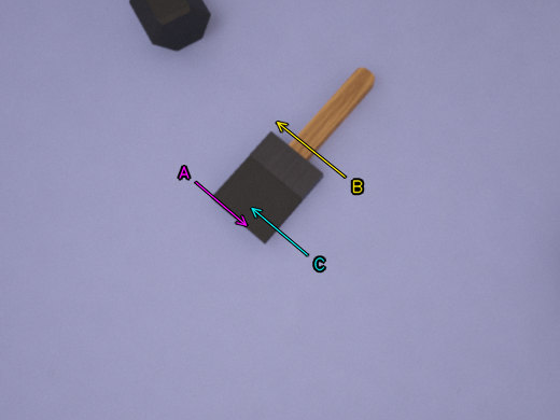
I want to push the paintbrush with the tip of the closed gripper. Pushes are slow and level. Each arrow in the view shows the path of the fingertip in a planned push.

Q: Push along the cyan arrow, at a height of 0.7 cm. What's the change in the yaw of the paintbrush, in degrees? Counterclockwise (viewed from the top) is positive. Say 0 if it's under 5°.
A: -20
